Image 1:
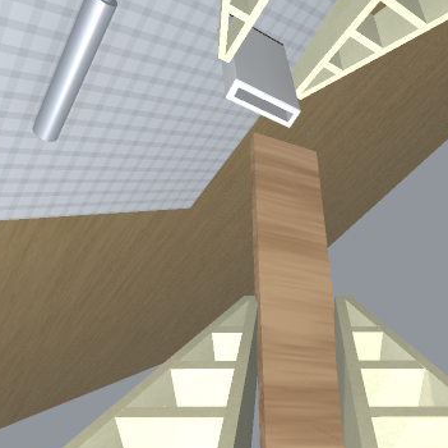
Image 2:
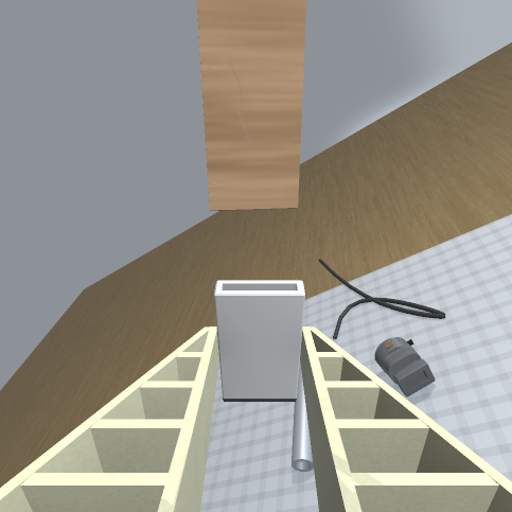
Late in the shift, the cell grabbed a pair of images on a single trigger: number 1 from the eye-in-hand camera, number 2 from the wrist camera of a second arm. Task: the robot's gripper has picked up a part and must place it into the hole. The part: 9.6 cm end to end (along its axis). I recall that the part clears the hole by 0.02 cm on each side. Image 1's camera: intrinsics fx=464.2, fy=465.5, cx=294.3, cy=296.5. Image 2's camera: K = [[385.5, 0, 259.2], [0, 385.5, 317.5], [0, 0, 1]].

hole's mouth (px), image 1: (264, 105)
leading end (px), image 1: (283, 145)
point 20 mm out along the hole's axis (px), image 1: (272, 146)
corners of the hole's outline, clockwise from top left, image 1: (238, 87), (293, 113), (288, 122), (233, 96)
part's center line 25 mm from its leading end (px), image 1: (289, 218)
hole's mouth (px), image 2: (259, 286)
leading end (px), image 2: (253, 208)
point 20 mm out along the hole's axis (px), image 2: (259, 213)
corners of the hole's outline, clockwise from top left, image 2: (222, 283), (296, 283), (297, 290), (221, 290)
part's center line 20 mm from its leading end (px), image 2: (252, 105)
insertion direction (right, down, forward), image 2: [0.00, 0.80, 0.60]
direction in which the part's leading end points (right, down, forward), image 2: [0.00, 0.89, 0.46]
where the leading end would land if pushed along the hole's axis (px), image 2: (254, 294)
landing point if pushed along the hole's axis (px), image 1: (273, 98)
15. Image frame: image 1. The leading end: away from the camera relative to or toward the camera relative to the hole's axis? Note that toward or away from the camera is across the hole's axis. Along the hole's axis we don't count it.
toward
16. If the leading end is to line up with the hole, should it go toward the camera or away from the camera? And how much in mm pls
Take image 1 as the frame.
away, 1.7 mm
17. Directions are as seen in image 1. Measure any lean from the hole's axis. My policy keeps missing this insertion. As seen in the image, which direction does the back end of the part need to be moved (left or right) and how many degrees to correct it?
Right, 6 degrees
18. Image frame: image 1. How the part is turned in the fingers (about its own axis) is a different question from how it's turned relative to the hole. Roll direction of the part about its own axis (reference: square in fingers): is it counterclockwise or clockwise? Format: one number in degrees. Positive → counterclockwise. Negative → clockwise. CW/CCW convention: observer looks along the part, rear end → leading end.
-27
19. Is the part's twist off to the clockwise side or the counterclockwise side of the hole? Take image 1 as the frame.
counterclockwise
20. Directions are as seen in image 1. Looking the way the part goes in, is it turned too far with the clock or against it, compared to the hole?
Against it
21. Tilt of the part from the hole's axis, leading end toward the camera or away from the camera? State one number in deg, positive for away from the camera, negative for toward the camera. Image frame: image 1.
-7
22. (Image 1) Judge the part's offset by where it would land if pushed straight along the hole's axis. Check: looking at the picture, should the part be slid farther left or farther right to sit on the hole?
Farther left
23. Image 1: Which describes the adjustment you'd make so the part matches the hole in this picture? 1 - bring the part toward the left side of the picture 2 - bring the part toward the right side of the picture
1
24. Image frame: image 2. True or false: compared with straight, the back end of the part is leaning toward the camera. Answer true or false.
false
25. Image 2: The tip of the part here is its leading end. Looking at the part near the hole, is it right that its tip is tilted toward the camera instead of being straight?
Yes
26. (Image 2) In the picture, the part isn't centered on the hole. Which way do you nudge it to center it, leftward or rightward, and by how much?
Rightward, 1.4 mm
